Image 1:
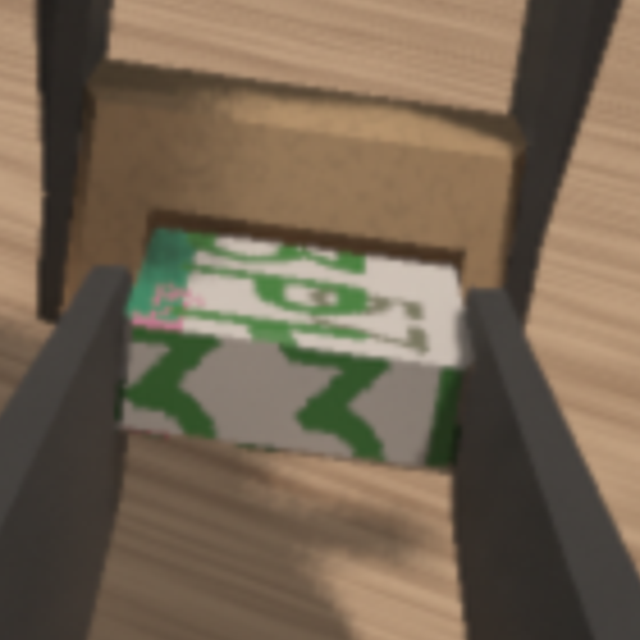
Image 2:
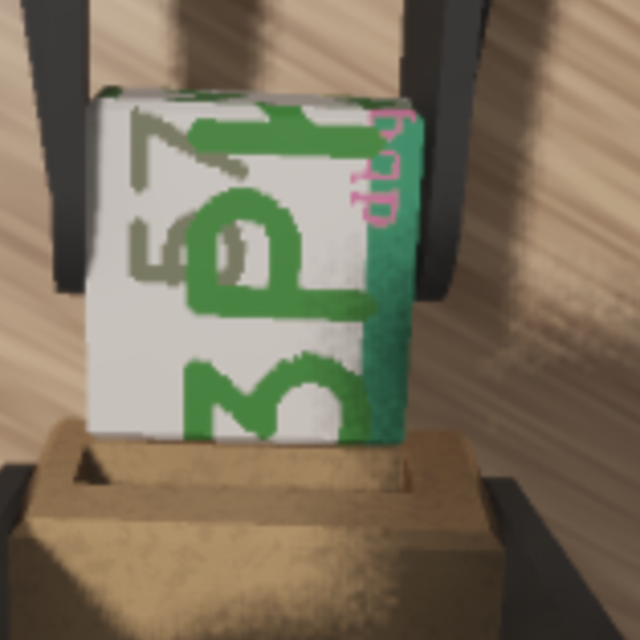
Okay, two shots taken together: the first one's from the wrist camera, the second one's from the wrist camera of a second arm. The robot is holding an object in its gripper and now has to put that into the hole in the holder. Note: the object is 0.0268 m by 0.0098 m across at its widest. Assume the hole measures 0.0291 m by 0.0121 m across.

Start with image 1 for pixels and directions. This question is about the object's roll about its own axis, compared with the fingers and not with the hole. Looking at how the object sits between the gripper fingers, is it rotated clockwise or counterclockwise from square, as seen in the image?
Clockwise
